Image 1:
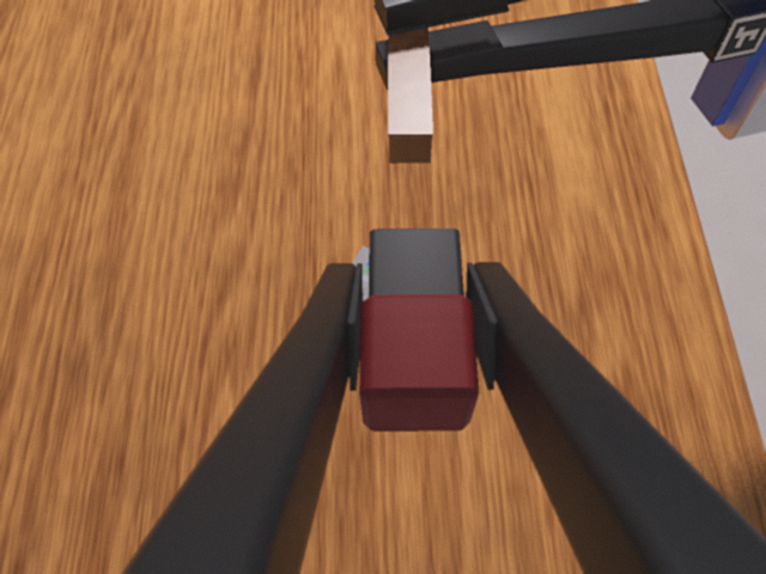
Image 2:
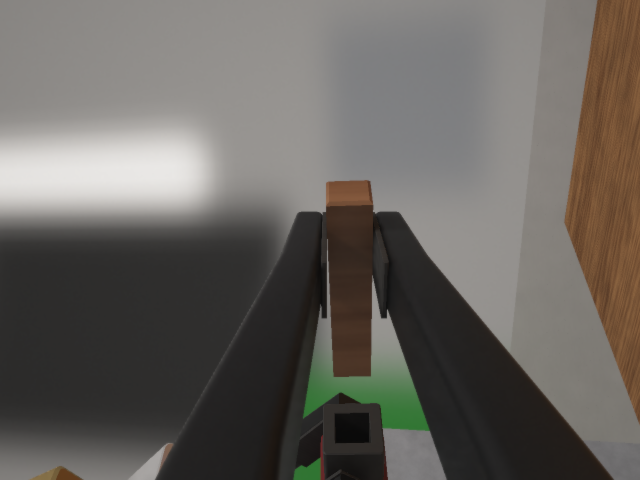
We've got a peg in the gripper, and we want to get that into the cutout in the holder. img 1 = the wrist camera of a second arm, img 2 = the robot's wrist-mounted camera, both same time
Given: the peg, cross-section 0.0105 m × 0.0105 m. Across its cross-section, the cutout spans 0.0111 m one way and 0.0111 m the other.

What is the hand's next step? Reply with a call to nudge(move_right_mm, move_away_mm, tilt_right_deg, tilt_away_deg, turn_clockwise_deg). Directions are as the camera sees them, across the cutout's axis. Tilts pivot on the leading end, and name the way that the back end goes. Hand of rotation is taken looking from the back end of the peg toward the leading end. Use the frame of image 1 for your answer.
nudge(0.0, 0.0, 0, 0, 0)
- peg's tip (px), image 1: [410, 151]
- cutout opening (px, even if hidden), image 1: [413, 252]
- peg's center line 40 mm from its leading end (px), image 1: [407, 39]
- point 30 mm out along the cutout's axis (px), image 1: [410, 148]
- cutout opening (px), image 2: [352, 427]
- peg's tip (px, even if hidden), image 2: [351, 364]
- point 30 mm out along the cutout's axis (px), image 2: [351, 362]
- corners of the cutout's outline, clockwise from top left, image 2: [335, 413], [369, 412], [371, 442], [335, 442]
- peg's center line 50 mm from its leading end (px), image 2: [349, 219]
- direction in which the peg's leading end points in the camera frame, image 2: [0.04, 0.81, 0.58]
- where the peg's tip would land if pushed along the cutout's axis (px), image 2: [352, 427]
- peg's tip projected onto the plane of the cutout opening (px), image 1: [413, 252]
